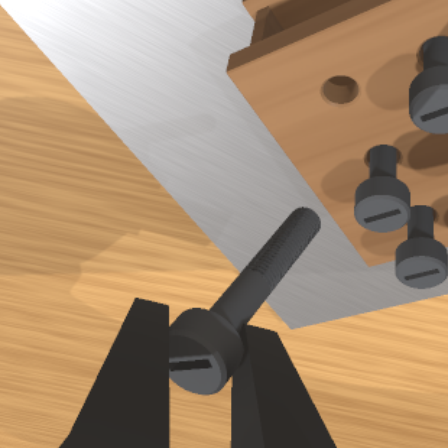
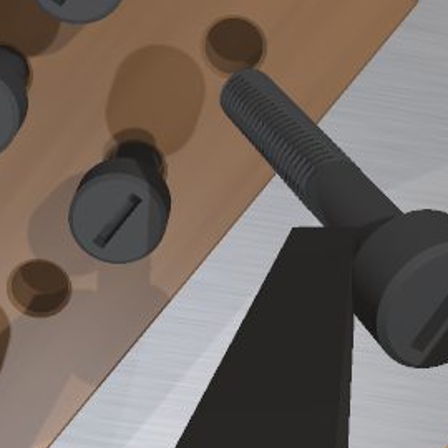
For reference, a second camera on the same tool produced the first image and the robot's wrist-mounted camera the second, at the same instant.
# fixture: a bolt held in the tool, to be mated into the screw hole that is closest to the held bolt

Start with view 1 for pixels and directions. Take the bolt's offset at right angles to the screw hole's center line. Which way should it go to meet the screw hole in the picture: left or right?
Right

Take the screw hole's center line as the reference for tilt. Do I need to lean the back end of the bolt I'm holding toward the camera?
No.

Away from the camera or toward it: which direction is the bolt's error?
Away from the camera.

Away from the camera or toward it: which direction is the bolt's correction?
Toward the camera.

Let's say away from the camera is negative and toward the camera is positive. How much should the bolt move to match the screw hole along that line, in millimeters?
+3 mm

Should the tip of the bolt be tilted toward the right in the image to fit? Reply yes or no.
no

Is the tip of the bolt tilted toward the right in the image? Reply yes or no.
yes
